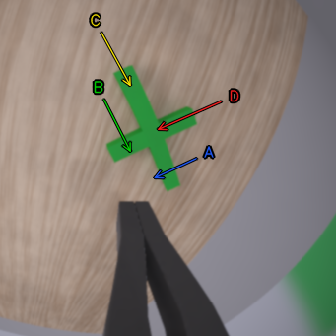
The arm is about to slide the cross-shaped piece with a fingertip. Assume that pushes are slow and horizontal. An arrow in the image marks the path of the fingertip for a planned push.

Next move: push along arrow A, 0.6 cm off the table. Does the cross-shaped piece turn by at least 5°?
Yes.
